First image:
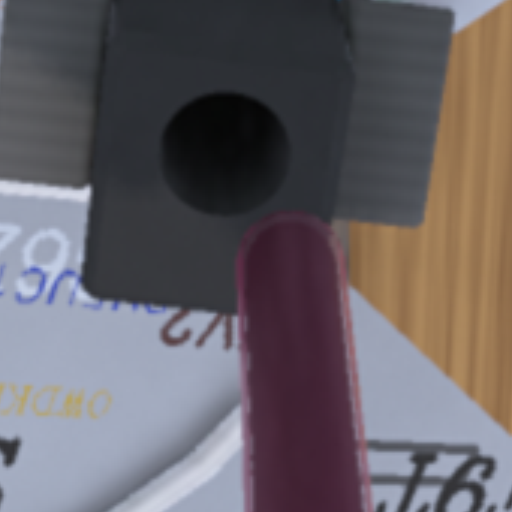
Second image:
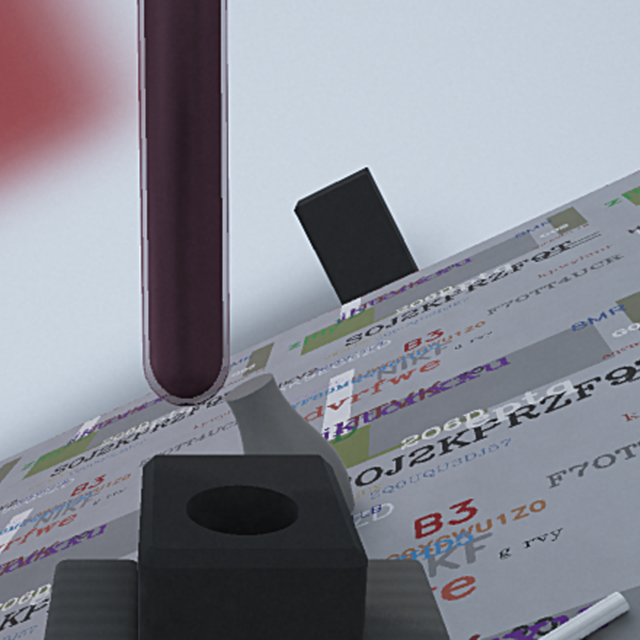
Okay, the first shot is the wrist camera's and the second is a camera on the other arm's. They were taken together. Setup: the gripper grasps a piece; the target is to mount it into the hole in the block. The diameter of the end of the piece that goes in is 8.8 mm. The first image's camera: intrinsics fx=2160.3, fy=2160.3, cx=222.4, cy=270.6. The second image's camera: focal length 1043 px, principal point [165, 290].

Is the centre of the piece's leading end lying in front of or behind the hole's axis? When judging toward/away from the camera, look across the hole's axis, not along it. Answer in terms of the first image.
Behind

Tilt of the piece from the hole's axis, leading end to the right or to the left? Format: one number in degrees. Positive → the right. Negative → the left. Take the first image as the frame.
1

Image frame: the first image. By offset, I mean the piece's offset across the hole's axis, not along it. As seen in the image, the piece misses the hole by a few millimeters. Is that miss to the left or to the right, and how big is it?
To the right, 5 mm

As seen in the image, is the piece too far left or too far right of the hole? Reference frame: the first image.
Too far right

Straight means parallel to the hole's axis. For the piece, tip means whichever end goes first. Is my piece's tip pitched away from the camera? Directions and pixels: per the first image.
No.

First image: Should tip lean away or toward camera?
away
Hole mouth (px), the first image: [224, 154]
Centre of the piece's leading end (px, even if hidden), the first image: [288, 237]
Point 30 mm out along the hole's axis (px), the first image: [231, 291]
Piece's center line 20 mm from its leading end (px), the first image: [298, 369]
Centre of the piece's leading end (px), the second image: [186, 405]
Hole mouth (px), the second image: [242, 509]
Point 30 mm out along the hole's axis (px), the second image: [247, 214]
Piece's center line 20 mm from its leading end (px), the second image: [184, 207]
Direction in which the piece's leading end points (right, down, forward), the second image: [0.01, 0.99, 0.10]
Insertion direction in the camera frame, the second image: [0.00, 0.97, 0.23]
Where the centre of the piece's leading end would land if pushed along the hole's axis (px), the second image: [186, 495]
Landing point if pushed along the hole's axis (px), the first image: [283, 195]

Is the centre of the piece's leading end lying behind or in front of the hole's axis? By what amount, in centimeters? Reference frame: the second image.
Behind, 0.3 cm

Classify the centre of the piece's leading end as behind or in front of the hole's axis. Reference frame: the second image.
Behind

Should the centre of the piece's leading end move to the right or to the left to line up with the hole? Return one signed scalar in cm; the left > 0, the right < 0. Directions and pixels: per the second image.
-0.6

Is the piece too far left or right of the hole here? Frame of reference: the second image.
left
